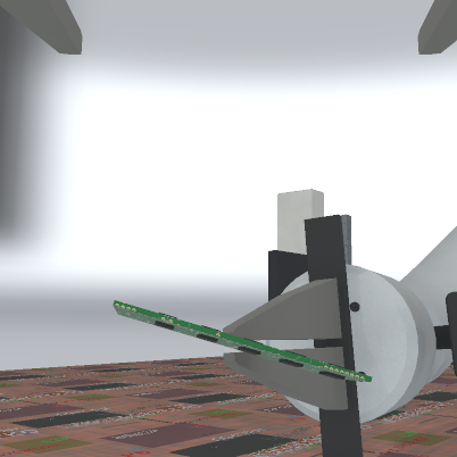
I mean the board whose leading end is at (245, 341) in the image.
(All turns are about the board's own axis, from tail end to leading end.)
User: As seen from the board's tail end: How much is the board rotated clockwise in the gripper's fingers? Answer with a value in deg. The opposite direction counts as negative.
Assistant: -19
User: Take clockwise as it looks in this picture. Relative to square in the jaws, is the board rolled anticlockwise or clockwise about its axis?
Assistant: Clockwise
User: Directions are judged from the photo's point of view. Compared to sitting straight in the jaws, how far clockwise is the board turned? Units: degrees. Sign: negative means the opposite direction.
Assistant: 19
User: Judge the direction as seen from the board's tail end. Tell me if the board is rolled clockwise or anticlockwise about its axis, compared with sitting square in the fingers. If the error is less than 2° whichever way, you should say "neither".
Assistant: Anticlockwise
